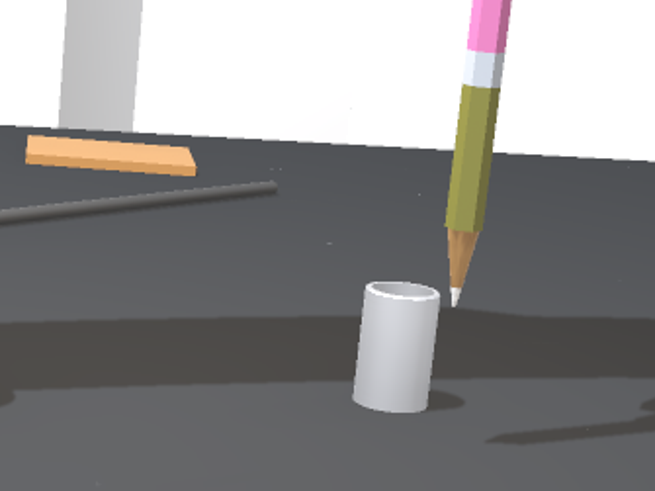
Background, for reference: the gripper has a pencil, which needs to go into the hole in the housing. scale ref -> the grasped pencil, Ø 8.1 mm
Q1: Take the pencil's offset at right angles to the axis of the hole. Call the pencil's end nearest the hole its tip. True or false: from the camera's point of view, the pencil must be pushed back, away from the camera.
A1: True

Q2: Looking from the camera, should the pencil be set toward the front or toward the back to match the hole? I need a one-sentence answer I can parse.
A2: It should be set toward the back.

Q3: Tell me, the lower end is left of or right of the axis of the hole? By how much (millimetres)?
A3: right, 11.9 mm

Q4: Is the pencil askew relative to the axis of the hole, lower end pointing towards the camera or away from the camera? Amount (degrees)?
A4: 0 degrees

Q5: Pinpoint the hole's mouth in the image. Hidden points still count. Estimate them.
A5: (403, 289)

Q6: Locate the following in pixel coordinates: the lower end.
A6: (453, 306)

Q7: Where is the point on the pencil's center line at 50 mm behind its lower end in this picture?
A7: (482, 77)

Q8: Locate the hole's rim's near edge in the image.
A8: (401, 295)

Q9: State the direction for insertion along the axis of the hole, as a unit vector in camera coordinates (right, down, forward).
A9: [-0.09, 0.96, 0.25]

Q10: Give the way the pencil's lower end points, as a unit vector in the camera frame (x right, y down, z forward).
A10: [-0.09, 0.96, 0.25]

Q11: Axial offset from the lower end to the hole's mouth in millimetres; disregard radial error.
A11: 4.4 mm

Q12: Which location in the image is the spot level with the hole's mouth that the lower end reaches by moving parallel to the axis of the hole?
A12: (451, 325)
